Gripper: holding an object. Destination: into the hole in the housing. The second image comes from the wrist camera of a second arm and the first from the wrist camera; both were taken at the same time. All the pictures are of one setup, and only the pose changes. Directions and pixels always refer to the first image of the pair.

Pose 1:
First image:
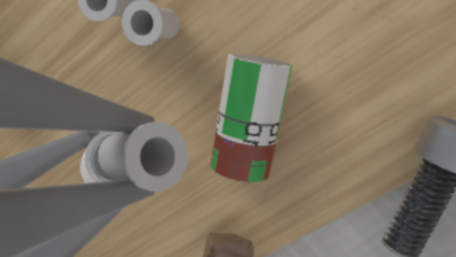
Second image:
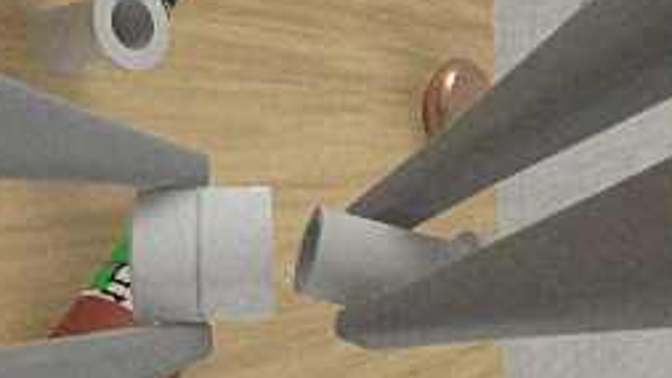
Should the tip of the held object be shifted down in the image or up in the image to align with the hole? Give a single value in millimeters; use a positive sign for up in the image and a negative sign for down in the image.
0
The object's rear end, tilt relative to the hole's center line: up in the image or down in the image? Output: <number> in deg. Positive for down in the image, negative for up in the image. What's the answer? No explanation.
9
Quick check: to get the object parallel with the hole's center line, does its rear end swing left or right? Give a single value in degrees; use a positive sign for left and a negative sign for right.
14
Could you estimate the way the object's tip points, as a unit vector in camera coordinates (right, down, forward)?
[-0.58, 0.02, 0.82]

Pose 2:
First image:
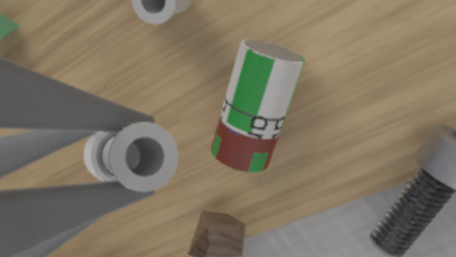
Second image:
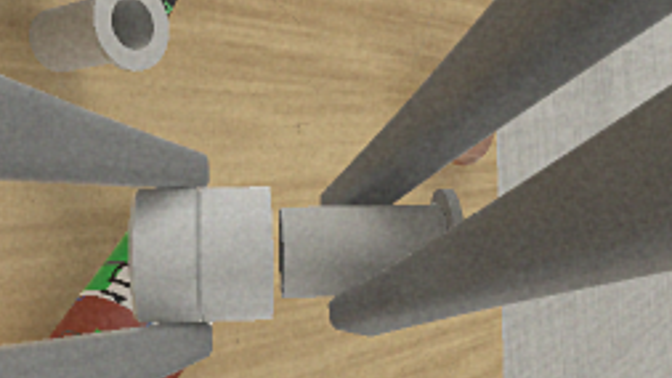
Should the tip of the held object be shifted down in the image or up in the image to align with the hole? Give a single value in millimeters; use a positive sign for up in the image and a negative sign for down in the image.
0
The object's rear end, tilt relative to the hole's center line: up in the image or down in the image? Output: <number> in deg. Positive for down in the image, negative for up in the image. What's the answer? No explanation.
0
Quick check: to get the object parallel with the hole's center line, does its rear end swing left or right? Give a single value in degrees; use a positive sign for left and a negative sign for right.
0
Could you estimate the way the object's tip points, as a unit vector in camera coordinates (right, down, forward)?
[-0.40, 0.03, 0.92]

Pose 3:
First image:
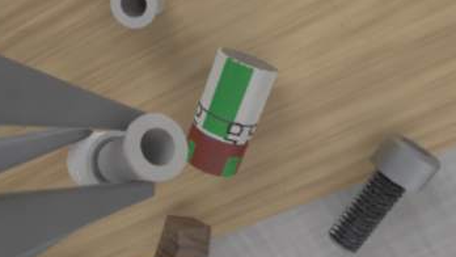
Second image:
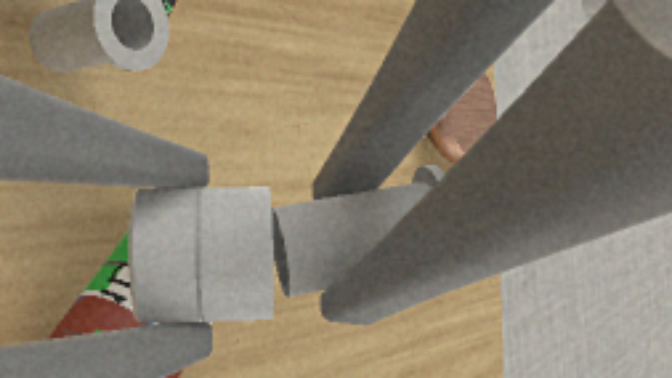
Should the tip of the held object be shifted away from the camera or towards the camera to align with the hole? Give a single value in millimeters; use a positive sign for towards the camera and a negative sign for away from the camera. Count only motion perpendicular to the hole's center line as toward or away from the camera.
0
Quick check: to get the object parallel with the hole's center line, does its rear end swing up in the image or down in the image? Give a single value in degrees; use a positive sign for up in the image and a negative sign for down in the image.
-11
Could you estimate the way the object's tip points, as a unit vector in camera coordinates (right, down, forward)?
[-0.58, 0.21, 0.79]

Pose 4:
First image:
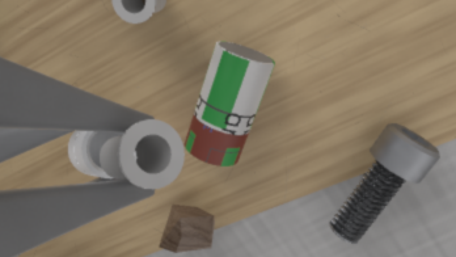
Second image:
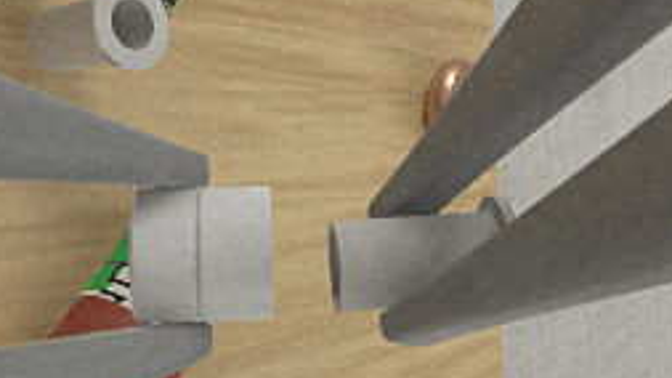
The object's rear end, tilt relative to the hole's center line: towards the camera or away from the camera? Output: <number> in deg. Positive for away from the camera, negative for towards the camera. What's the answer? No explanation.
0
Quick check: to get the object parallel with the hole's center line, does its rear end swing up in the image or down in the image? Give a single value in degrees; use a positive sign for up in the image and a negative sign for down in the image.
-3
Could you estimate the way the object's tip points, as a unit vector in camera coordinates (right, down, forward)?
[-0.51, 0.08, 0.85]

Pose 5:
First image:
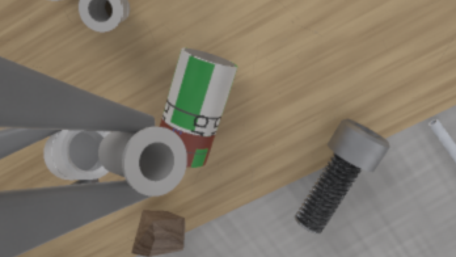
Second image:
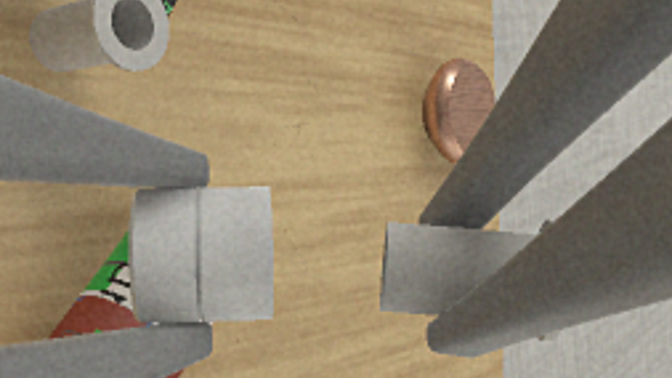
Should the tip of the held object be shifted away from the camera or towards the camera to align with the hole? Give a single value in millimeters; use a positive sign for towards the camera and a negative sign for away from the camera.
3
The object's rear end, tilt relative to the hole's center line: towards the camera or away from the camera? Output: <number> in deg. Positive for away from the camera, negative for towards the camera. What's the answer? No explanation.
-5
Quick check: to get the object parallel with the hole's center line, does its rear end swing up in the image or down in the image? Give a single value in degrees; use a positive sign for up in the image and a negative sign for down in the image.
8
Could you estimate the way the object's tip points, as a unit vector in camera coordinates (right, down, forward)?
[-0.56, -0.07, 0.82]
